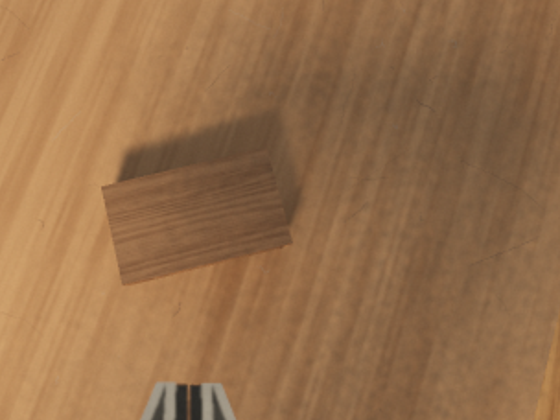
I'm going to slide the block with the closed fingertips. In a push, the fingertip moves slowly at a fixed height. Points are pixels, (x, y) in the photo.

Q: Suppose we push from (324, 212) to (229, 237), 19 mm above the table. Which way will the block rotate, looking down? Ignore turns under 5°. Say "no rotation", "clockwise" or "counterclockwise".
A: clockwise
